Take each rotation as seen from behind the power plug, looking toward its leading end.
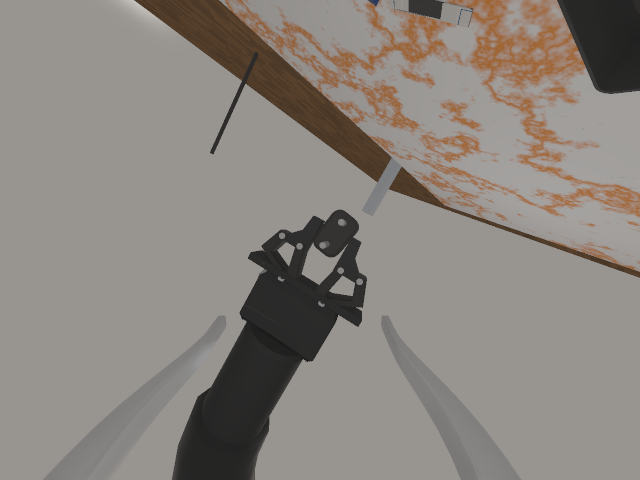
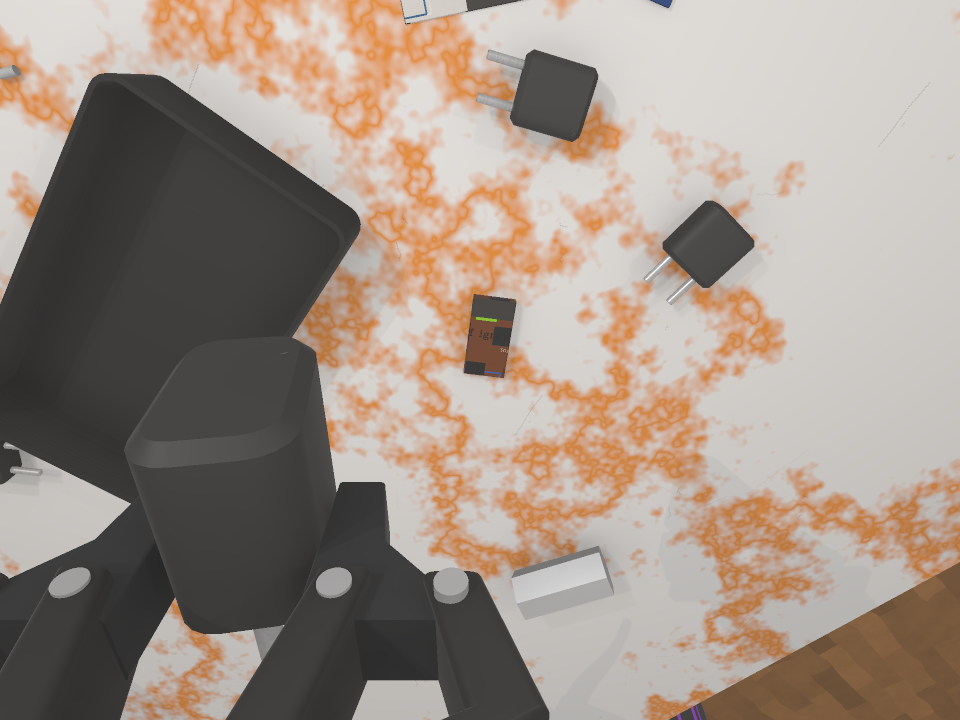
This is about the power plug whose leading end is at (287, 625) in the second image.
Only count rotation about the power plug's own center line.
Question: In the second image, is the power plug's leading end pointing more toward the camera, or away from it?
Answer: Away

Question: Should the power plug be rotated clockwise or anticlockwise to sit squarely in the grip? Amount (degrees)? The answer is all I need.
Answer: 9° clockwise

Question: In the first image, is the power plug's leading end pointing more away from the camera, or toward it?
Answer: Toward
